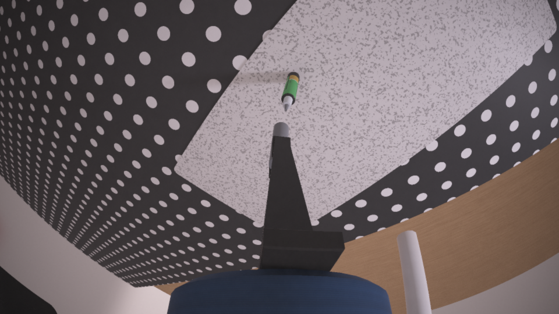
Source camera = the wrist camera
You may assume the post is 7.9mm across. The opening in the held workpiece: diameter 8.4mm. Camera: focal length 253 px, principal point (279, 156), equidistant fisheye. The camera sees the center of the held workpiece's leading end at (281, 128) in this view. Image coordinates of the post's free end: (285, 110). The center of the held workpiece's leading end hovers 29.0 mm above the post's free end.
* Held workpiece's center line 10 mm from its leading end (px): (280, 136)
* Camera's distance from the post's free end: 21.1 cm
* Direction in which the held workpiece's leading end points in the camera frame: [0.06, -0.65, 0.76]
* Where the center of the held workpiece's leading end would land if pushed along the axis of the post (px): (285, 110)
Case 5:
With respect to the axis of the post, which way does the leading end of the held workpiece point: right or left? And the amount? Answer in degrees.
5° left
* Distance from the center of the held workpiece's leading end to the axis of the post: 0.0001 m
